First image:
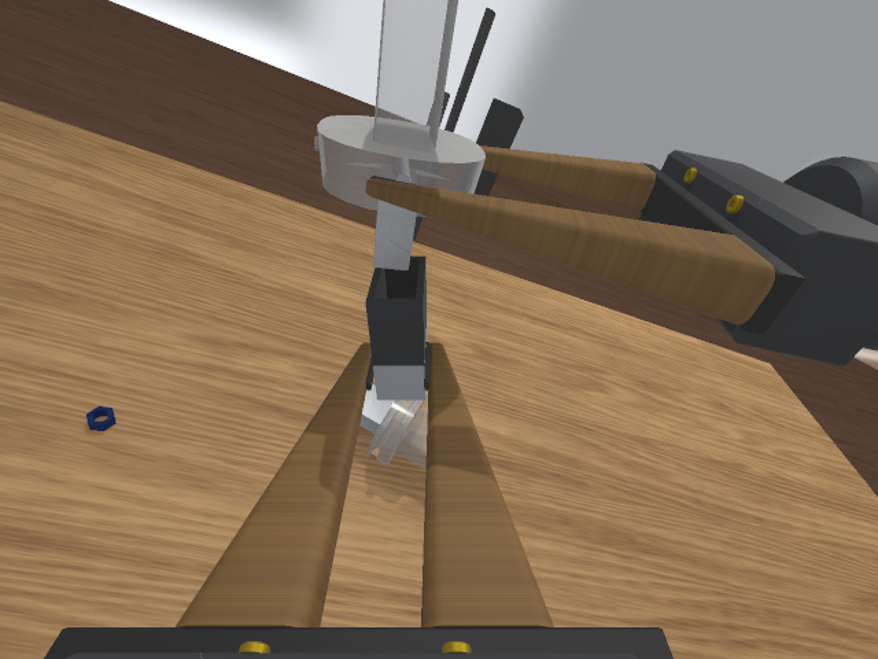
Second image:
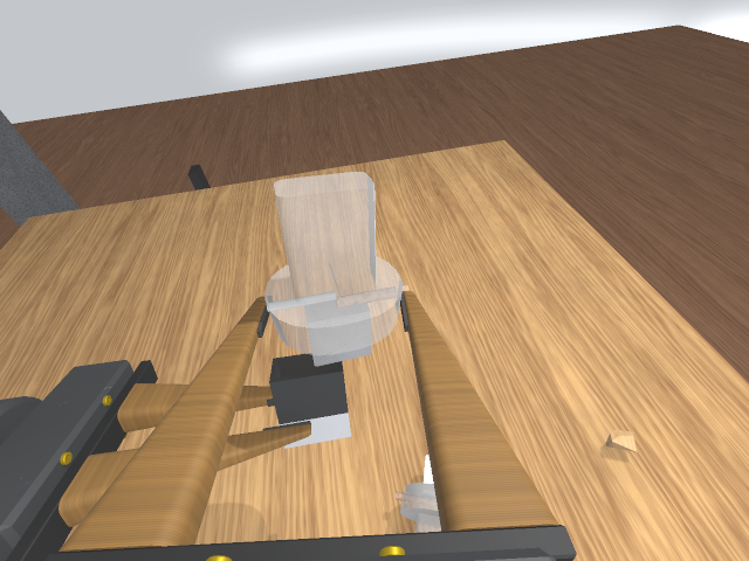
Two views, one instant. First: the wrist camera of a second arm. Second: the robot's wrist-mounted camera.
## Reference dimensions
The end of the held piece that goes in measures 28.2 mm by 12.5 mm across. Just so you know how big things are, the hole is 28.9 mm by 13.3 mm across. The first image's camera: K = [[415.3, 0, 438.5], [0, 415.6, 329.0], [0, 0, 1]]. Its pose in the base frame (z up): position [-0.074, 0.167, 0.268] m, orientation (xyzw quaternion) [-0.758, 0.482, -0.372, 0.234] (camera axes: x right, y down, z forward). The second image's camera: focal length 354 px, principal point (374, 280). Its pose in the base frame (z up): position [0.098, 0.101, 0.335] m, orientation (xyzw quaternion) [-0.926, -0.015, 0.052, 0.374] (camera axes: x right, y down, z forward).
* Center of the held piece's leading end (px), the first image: (390, 252)
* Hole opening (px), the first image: (398, 277)
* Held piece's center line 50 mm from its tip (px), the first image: (406, 106)
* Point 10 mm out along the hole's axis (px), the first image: (396, 250)
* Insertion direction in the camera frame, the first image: [0.00, 0.82, 0.58]
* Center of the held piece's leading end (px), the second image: (341, 351)
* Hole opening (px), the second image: (306, 364)
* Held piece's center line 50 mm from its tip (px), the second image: (332, 267)
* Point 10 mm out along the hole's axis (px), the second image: (303, 347)
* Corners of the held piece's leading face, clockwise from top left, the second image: (312, 349), (364, 338), (370, 354), (316, 366)
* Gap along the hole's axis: 1 mm
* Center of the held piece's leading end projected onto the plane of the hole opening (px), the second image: (341, 353)
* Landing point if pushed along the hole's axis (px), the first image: (390, 255)
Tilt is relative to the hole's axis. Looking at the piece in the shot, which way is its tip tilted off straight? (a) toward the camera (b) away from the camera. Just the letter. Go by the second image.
b
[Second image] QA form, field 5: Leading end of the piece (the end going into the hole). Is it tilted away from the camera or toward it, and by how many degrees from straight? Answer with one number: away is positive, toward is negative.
10°
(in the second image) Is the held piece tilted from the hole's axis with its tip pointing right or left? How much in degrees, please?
0 deg
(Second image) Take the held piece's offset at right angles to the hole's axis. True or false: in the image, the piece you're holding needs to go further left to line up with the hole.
True
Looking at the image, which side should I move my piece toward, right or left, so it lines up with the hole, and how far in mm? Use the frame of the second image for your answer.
Left, 17 mm
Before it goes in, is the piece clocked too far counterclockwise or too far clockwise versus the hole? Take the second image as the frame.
counterclockwise
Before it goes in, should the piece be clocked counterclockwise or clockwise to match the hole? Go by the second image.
clockwise
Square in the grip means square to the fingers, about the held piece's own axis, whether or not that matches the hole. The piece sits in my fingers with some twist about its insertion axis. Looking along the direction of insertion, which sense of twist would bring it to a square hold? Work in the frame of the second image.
Clockwise
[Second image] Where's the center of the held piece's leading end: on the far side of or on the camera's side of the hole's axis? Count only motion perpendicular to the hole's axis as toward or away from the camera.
Far side
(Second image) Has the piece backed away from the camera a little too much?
Yes
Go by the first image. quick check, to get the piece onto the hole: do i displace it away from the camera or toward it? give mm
toward the camera, 18 mm
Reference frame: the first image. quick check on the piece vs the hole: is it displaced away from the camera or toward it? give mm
away from the camera, 18 mm
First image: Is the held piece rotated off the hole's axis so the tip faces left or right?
Left
